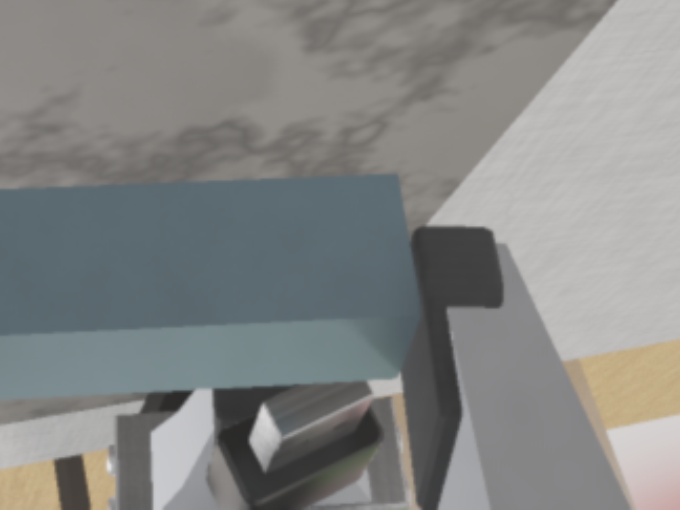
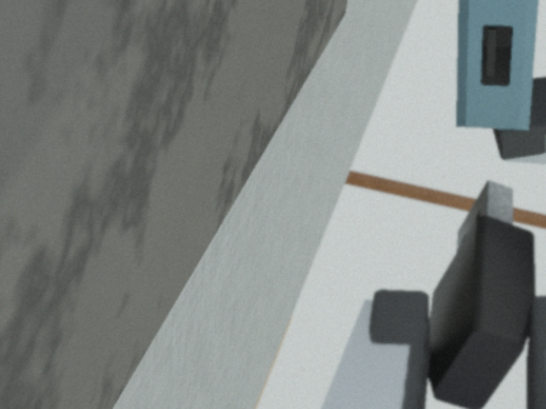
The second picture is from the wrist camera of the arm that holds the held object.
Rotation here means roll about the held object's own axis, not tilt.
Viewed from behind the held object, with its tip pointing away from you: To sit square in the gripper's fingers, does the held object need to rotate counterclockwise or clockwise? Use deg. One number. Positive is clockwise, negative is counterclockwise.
-22
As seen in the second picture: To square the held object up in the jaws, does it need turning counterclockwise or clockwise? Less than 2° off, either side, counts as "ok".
counterclockwise
